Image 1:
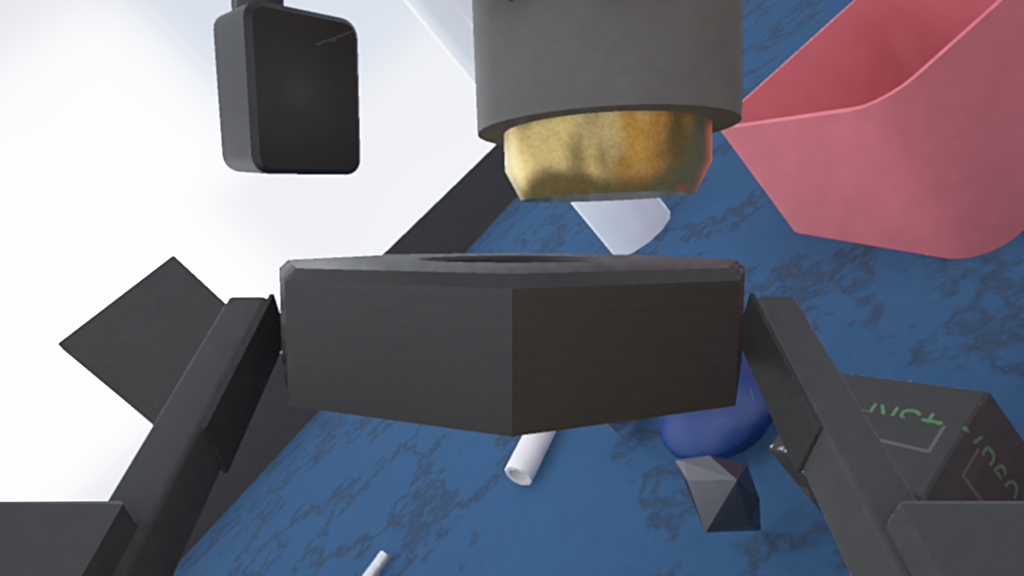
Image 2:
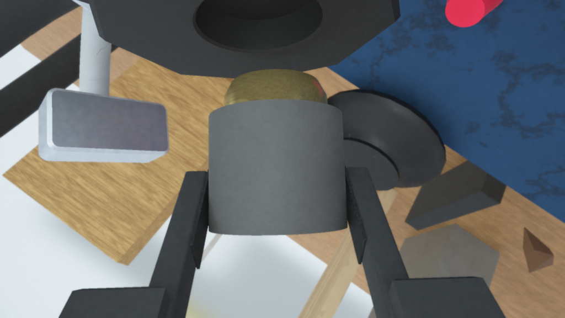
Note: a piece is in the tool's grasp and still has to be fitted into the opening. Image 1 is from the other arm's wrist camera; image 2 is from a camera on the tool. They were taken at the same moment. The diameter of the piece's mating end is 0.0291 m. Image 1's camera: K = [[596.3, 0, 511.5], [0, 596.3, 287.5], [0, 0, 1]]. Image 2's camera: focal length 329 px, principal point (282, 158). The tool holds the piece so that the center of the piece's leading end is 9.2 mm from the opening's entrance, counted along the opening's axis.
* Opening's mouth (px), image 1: (512, 258)
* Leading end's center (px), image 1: (606, 197)
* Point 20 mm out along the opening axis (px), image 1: (512, 134)
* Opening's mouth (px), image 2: (260, 25)
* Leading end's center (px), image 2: (274, 86)
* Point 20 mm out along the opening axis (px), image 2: (264, 108)
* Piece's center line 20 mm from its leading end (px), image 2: (276, 156)
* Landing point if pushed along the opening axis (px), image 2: (273, 54)
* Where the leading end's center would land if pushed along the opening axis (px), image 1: (605, 261)

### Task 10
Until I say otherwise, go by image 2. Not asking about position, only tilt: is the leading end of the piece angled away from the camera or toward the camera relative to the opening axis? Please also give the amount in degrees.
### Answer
Away, 1°

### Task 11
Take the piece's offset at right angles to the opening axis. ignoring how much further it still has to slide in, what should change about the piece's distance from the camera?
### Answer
make it closer

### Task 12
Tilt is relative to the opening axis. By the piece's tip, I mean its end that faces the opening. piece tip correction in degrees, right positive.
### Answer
-2

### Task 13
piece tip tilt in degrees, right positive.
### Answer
2
